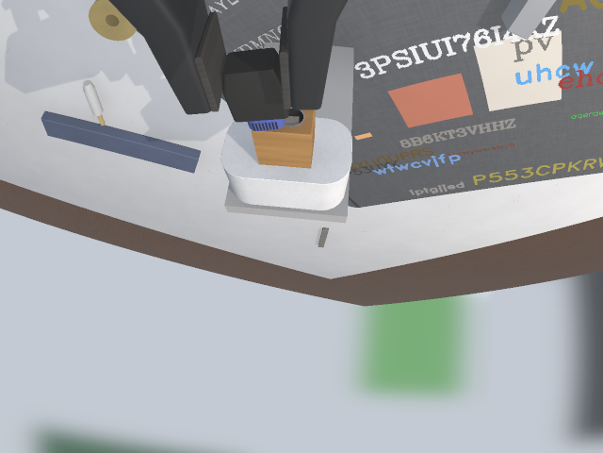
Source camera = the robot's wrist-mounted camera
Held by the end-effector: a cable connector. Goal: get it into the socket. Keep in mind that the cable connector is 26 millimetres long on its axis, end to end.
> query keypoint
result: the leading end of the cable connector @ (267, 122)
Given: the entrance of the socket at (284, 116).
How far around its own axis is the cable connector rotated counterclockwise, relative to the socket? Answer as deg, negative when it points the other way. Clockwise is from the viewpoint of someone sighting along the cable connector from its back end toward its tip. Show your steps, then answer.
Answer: Across its tip, its midline runs from (249, 124) to (285, 121)
Matched to the socket, that would run from (249, 122) to (285, 123)
So it's rolled about 6° counterclockwise
Final answer: 6

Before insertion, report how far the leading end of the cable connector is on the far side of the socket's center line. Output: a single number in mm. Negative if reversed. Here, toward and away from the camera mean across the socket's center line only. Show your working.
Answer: Tip at (267, 122), socket at (284, 116)
Gap along the axis ≈ 2.0 mm
Pushed straight in, it lands at (267, 126)
Its miss has a component of 8.3 px to the near side
Scale that way ≈ 2.5 px/mm
Offset = 8.3 / 2.5 = 3.3 mm
Final answer: -3.3

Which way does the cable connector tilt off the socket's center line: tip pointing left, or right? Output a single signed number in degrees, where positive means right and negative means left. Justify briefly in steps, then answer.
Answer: Tip at (267, 122)
20 mm back along its center line: (253, 76)
If it were straight, that would be at (259, 75)
The difference has a component of 6.1 px left
At about 3.97 px/mm, that's 6.1 / 3.97 = 1.5 mm
Its back end leans asin(1.5 / 20) = 4° that way, so its tip points right
Final answer: 4

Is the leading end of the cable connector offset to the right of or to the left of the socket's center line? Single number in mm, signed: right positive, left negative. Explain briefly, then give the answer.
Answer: Tip at (267, 122), socket at (284, 116)
Gap along the axis ≈ 2.0 mm
Pushed straight in, it lands at (267, 126)
Its miss has a component of 17.7 px left
Scale that way ≈ 3.26 px/mm
Offset = 17.7 / 3.26 = 5.4 mm
Final answer: -5.4

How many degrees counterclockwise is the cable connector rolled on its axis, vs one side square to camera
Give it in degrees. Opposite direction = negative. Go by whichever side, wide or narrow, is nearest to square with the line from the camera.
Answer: -16

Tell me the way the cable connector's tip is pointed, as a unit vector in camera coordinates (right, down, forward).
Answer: [0.08, 0.33, 0.94]
